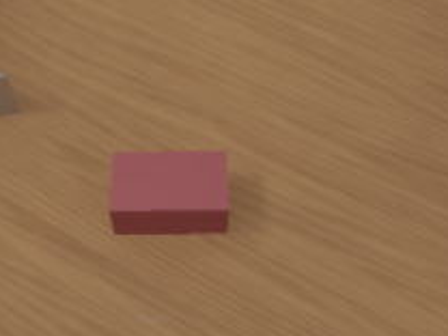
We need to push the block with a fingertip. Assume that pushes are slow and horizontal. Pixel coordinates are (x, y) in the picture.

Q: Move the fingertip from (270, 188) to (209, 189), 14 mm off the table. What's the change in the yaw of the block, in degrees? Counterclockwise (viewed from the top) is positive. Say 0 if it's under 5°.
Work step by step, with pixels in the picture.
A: In the picture, it goes mostly left.
The center of mass is at (170, 193).
The push's line passes through the center of mass.
Pushing left, through the center of mass, slides it with almost no turn.
Answer: 0
